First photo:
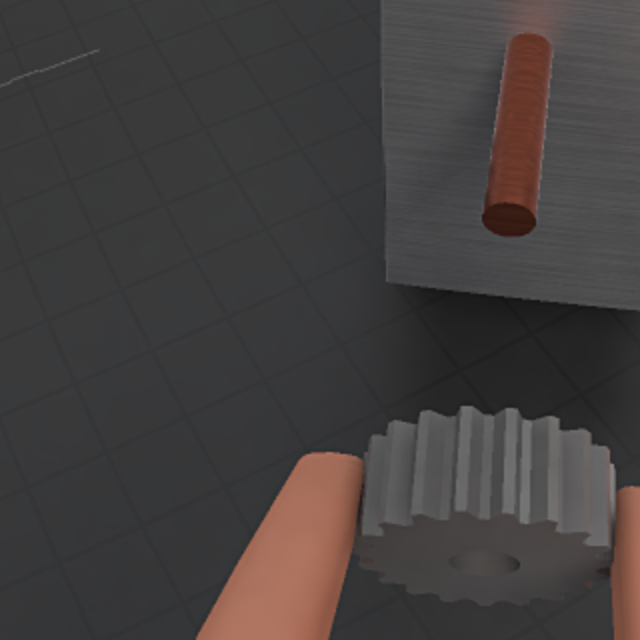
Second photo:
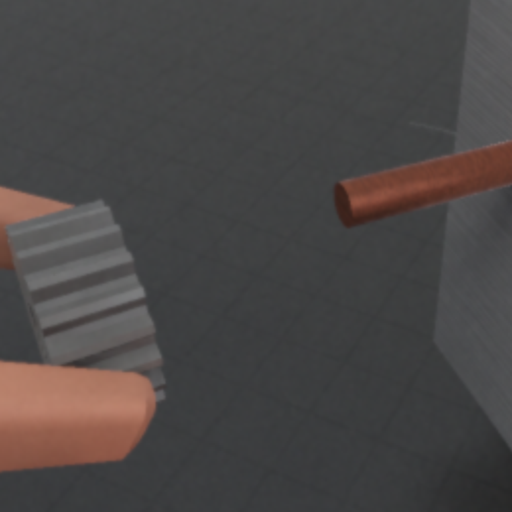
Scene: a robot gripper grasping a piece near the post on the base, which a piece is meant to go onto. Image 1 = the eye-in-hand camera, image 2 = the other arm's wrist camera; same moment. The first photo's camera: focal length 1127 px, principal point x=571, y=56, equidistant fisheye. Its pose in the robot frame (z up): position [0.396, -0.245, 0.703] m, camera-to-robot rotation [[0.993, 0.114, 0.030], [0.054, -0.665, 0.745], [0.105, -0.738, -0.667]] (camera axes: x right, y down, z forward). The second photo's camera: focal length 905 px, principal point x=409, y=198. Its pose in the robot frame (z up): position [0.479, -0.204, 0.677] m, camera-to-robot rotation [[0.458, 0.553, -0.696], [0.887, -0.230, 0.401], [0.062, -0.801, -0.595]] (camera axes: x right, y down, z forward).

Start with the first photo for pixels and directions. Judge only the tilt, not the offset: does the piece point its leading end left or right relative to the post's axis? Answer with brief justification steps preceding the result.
Leading end at x=488, y=466
10 mm back along its center line: x=484, y=557
If it were straight, that would be at x=479, y=556
The difference has a component of 5.7 px right
At about 10.51 px/mm, that's 5.7 / 10.51 = 0.5 mm
Its rear end leans asin(0.5 / 10) = 3° that way, so its leading end points left
Answer: Left
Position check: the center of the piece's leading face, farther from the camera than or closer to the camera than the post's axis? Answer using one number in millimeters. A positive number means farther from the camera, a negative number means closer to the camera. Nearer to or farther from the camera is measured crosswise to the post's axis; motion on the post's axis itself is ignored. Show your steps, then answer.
The first photo: leading end at x=488, y=466, post at x=508, y=220
The second photo: leading end at x=130, y=301, post at x=342, y=205
Let g be the gap along the axis, d the offset away from the first photo's camera, and s the offset to the right in the first photo
s ≈ 0.8 mm
In the first photo it looks 25.0 mm out along the axis: 0.77 g + 0.64 d = 25.0
In the second photo it looks 4.8 mm across the axis (down is positive): 0.76 d + 0.65 s = 4.8
Solving: g = 27.8 mm, d = 5.6 mm
Answer: +5.6
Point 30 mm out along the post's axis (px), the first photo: x=480, y=459
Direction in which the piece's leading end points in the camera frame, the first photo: [0.00, -0.68, 0.74]
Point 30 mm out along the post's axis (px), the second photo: x=103, y=266
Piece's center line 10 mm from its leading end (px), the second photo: x=43, y=328
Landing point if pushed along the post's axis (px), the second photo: x=344, y=242
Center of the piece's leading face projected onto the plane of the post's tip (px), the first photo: x=512, y=251
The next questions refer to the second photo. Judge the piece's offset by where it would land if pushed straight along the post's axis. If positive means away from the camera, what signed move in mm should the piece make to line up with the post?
-3.1 mm
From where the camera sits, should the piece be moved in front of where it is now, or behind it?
in front
